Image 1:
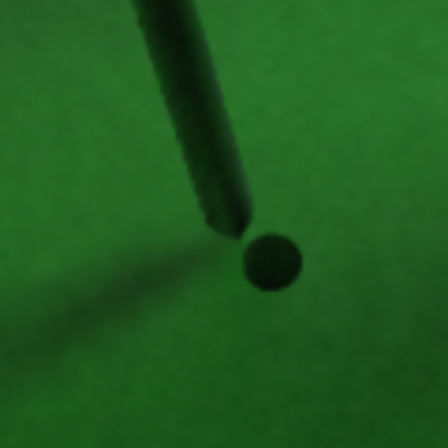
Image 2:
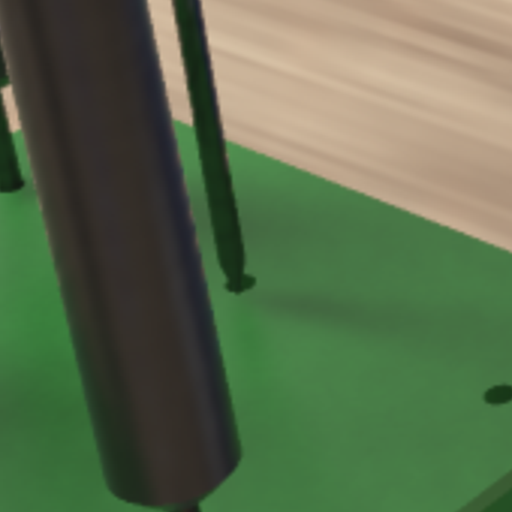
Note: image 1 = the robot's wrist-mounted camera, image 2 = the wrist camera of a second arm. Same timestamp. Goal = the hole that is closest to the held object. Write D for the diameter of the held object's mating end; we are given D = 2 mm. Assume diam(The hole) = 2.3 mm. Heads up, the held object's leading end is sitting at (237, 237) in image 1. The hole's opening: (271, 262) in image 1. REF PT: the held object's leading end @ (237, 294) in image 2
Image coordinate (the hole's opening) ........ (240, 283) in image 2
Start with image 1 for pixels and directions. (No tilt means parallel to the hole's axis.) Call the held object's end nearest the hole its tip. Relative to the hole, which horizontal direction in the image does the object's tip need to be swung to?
Left

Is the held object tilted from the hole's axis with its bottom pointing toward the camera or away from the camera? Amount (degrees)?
Toward, 1 degree

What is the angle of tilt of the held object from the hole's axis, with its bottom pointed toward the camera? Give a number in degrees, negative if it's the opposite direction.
1

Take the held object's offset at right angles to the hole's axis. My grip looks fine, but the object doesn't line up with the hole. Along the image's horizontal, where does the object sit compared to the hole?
To the left of it.

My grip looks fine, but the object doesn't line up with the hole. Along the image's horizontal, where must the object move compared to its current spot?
To the right of it.

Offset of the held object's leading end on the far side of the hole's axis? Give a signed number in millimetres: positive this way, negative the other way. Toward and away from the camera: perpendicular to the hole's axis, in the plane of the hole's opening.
1.1

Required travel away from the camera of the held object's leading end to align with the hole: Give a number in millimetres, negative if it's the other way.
-1.1
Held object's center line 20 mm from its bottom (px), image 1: (169, 21)
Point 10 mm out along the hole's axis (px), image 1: (260, 166)
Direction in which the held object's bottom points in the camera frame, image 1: [0.08, 0.31, 0.95]
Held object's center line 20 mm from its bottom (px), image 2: (196, 60)
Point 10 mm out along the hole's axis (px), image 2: (216, 166)
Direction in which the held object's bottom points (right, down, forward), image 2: [0.02, 0.87, 0.49]
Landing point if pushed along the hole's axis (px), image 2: (238, 296)
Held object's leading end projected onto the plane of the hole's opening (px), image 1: (237, 238)

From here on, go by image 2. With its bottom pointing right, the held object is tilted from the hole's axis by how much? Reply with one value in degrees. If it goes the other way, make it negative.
-1
